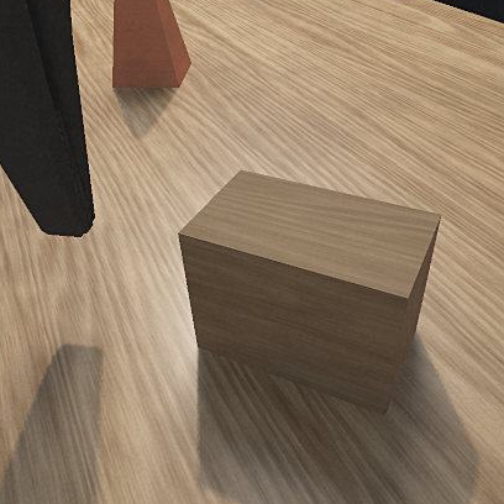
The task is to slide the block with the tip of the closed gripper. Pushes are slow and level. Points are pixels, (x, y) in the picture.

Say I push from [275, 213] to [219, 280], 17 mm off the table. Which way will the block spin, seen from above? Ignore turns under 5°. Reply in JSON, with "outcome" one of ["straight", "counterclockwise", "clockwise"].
{"outcome": "counterclockwise"}
